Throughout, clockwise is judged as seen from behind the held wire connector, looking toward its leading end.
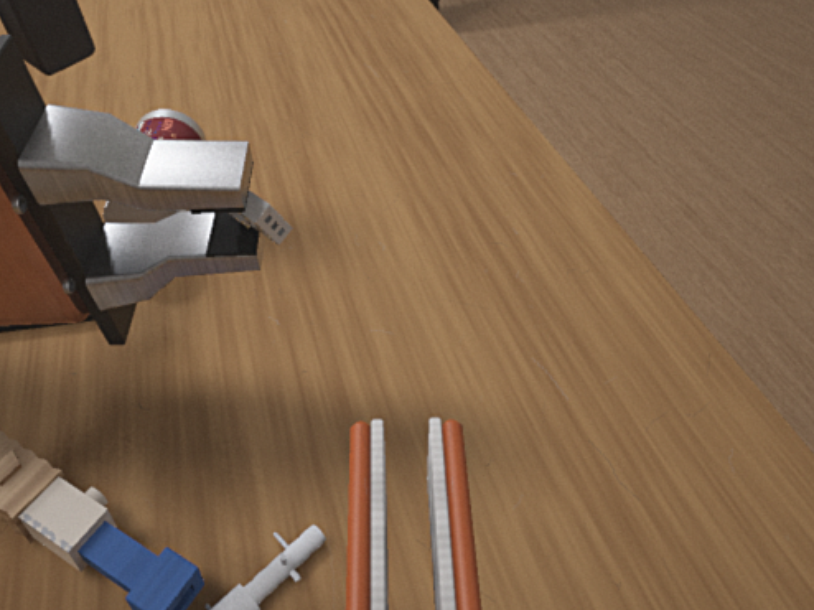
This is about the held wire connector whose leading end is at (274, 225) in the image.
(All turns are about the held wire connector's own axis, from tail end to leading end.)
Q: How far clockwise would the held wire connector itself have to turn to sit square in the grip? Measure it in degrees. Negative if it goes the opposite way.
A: -23

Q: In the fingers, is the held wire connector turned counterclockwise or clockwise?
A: clockwise

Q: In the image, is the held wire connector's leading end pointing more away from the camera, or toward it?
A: toward
